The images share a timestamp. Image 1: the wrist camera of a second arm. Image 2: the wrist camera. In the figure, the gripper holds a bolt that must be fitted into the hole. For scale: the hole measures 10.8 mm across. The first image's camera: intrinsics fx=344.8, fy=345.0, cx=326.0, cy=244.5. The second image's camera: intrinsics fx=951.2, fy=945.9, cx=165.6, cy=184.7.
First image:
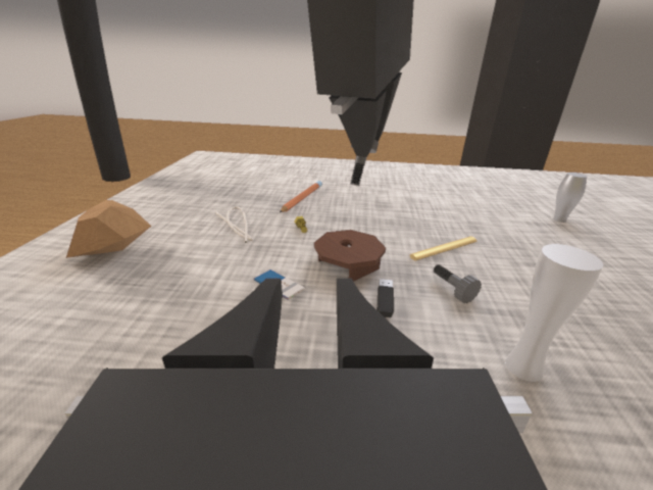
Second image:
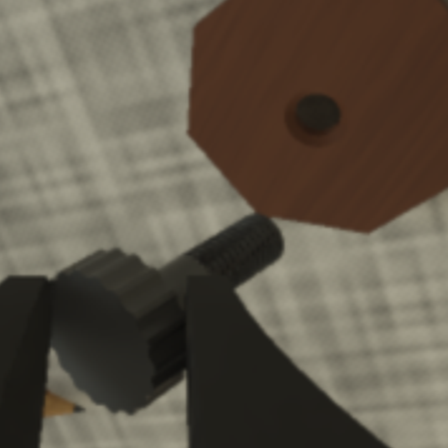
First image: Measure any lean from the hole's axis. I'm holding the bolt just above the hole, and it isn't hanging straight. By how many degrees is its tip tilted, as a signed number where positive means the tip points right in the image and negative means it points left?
-9.8°
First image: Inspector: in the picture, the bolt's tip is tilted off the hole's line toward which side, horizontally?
Left
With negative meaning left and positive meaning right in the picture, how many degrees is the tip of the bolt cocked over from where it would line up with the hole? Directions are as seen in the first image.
-9.8°
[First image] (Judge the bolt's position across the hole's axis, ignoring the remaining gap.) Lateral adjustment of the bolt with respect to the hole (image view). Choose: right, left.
Left
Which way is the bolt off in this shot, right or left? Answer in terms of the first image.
It's off to the right.
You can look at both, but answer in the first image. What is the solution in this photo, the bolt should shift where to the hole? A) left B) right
A
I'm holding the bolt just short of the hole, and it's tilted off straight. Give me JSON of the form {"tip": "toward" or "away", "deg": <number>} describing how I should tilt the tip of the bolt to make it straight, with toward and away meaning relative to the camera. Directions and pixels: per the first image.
{"tip": "away", "deg": 24.8}
